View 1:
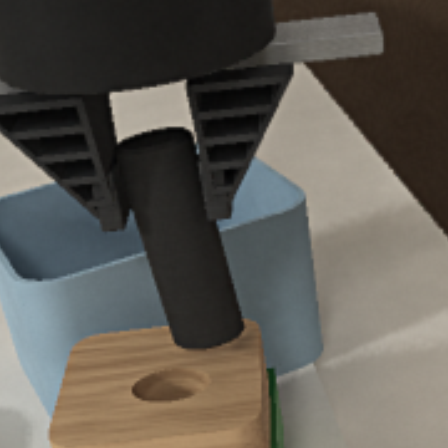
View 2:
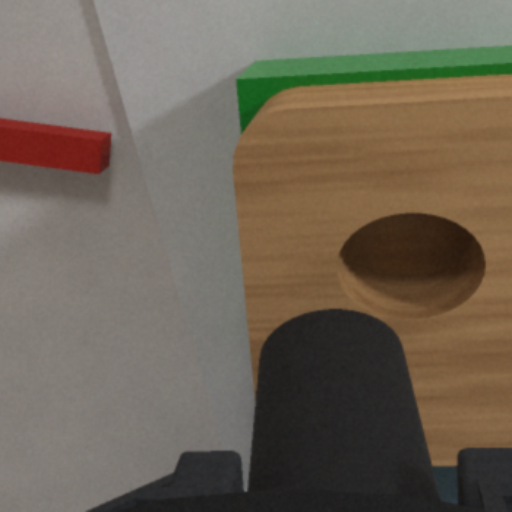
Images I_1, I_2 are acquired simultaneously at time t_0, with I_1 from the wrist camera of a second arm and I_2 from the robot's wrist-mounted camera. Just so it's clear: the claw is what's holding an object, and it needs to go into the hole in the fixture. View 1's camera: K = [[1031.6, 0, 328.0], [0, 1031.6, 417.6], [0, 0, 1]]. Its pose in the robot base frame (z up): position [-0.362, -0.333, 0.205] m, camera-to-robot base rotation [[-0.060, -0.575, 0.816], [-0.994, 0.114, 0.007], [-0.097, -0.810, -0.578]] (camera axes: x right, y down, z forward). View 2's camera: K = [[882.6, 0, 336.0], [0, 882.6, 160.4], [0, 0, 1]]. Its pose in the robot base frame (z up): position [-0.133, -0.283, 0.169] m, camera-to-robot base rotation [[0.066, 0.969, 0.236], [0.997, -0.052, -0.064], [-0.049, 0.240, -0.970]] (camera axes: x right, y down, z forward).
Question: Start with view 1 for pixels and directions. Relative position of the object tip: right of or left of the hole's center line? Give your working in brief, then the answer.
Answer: Tip at [210, 337], hole at [171, 384]
Gap along the axis ≈ 9.6 mm
Pushed straight in, it lands at [214, 361]
Its miss has a component of 47.5 px right
Scale that way ≈ 3.04 px/mm
Offset = 47.5 / 3.04 = 15.6 mm
Final answer: Right
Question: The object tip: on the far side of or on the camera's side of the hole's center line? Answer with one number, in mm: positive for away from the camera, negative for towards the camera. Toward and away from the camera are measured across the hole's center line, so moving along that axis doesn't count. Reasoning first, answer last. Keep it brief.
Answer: View 1: tip at [210, 337], hole at [171, 384]
View 2: tip at [331, 354], hole at [410, 266]
Let g be the gap along the axis, d the offset away from view 1's camera, and s the offset to the right in view 1
s ≈ 15.6 mm
In view 1 it looks 12.7 mm out along the axis: 0.85 g + 0.53 d - 0.01 s = 12.7
In view 2 it looks 13.5 mm out along the axis: 0.35 g + 0.93 d + 0.11 s = 13.5
Solving: g = 9.4 mm, d = 9.1 mm
Final answer: 9.1
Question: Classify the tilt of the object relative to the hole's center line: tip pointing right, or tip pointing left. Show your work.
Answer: Tip at [210, 337]
50 mm back along its center line: [168, 196]
If it were straight, that would be at [183, 195]
The difference has a component of 14.1 px left
At about 3.32 px/mm, that's 14.1 / 3.32 = 4.2 mm
Its back end leans asin(4.2 / 50) = 5° that way, so its tip points right
Final answer: Right
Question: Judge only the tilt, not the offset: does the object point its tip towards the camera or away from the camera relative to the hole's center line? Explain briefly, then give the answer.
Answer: Tip at [210, 337]
50 mm back along its center line: [168, 196]
If it were straight, that would be at [183, 195]
The difference has a component of 2.3 px away from the camera
At about 1.28 px/mm, that's 2.3 / 1.28 = 1.8 mm
Its back end leans asin(1.8 / 50) = 2° that way, so its tip points towards the camera
Final answer: Towards
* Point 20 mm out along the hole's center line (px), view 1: [159, 332]
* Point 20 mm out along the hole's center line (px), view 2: [414, 313]
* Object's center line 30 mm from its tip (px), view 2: [339, 459]
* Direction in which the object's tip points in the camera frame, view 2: [-0.04, -0.26, 0.97]
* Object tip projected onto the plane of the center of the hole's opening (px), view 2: [334, 330]
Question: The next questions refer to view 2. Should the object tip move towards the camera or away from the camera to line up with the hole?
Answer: Towards
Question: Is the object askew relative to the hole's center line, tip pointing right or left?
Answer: Left
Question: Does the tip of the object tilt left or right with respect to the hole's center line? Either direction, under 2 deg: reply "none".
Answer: Left
